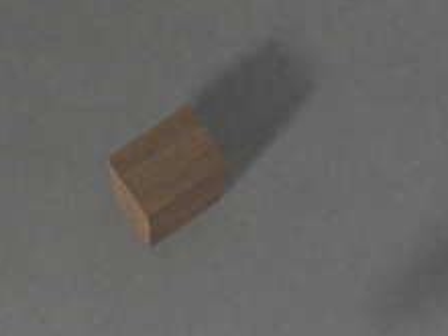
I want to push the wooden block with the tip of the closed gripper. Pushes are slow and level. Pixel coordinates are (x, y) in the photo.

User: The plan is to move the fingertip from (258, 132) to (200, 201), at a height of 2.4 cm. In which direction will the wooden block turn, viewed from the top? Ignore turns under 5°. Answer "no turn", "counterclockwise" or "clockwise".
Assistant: clockwise
